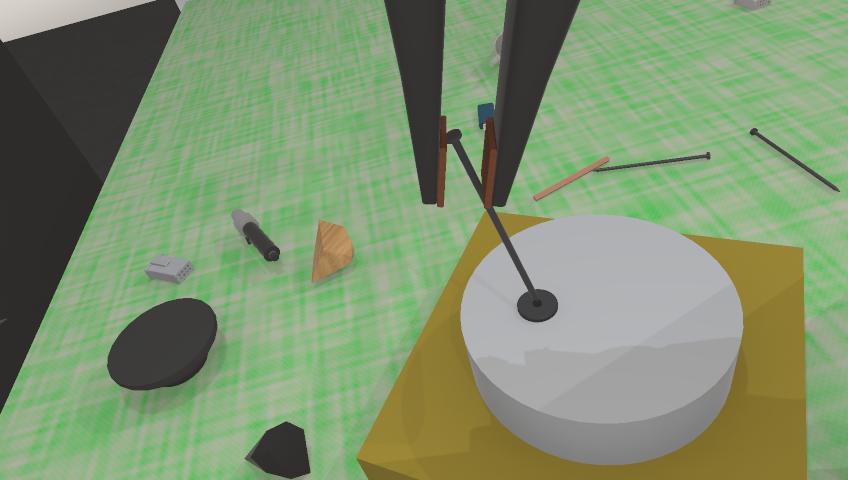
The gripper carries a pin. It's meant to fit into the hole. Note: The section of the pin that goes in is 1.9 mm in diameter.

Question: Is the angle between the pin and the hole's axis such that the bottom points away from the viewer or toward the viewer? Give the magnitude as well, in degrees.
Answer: Away, 1°
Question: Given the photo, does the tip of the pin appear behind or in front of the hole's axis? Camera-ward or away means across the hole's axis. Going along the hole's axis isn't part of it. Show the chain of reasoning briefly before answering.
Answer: Bottom at (537, 301), hole at (537, 303)
Gap along the axis ≈ 17.2 mm
Pushed straight in, it lands at (541, 337)
Its miss has a component of 34.5 px toward the viewer
Scale that way ≈ 2.42 px/mm
Offset = 34.5 / 2.42 = 14.3 mm
Answer: In front
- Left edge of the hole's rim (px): (532, 303)
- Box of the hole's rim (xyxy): [532, 299, 542, 307]
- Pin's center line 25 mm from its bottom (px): (508, 244)
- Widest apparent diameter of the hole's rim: 10 px
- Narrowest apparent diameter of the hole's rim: 8 px
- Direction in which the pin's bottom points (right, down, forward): [0.42, 0.68, 0.60]
